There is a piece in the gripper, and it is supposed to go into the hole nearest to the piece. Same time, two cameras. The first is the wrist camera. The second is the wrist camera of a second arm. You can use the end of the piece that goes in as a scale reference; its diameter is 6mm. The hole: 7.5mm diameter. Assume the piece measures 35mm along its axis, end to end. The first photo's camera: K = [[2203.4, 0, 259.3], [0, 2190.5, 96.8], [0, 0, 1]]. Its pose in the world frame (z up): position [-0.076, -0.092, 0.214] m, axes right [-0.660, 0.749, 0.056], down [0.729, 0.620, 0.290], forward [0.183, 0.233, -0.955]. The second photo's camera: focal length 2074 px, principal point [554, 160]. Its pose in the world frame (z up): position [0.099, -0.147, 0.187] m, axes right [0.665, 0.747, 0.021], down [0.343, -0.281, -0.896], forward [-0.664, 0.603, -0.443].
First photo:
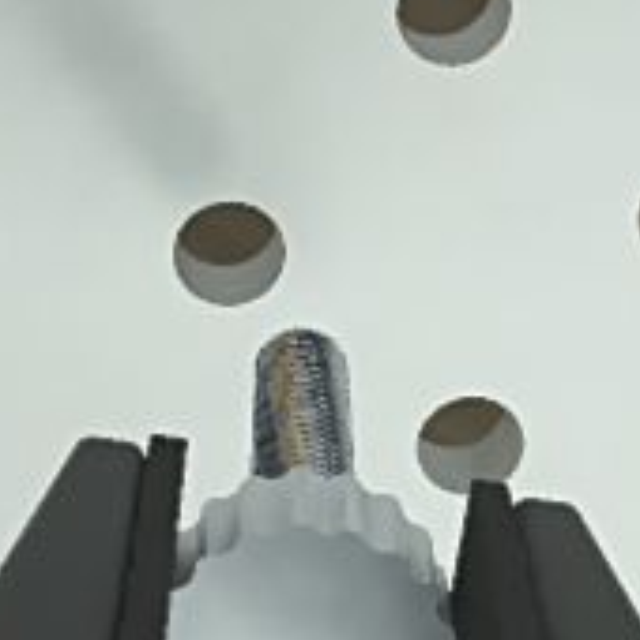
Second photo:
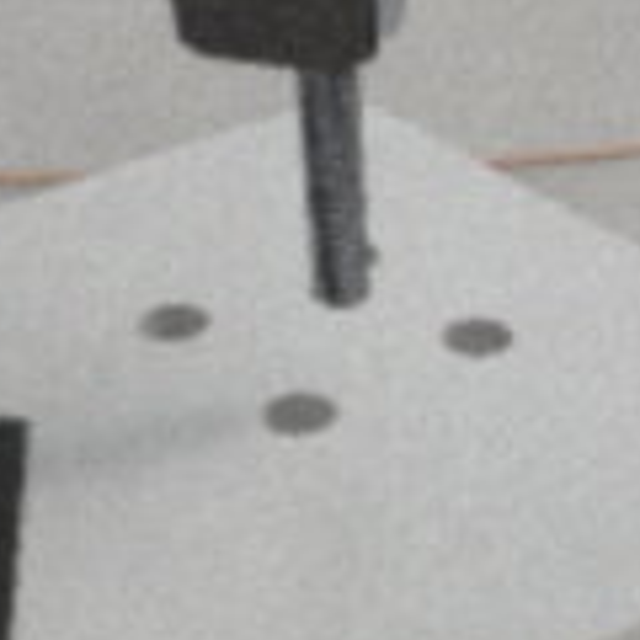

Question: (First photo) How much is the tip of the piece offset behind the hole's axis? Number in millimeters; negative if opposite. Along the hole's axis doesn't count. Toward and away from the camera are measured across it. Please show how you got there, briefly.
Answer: The first photo: leading end at [301, 368], hole at [229, 254]
The second photo: leading end at [341, 294], hole at [299, 413]
Let g be the gap along the axis, d the offset away from the first photo's camera, and s the offset to the right in the first photo
s ≈ 3.5 mm
In the first photo it looks 7.7 mm out along the axis: 0.36 g + 0.93 d - 0.03 s = 7.7
In the second photo it looks 11.0 mm out along the axis: 0.84 g - 0.06 d + 0.54 s = 11.0
Solving: g = 11.1 mm, d = 4.1 mm
So: 4.1

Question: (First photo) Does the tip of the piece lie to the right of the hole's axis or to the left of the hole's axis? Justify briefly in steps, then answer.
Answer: Leading end at [301, 368], hole at [229, 254]
Gap along the axis ≈ 11.2 mm
Pushed straight in, it lands at [289, 301]
Its miss has a component of 52.3 px to the right
Scale that way ≈ 14.97 px/mm
Offset = 52.3 / 14.97 = 3.5 mm
So: right
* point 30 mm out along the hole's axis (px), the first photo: [253, 454]
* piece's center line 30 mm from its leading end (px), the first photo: [303, 610]
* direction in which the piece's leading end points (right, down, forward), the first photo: [0.02, -0.28, 0.96]
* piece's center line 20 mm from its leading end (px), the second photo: [329, 109]
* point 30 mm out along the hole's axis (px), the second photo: [287, 129]
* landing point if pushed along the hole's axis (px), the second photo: [344, 394]
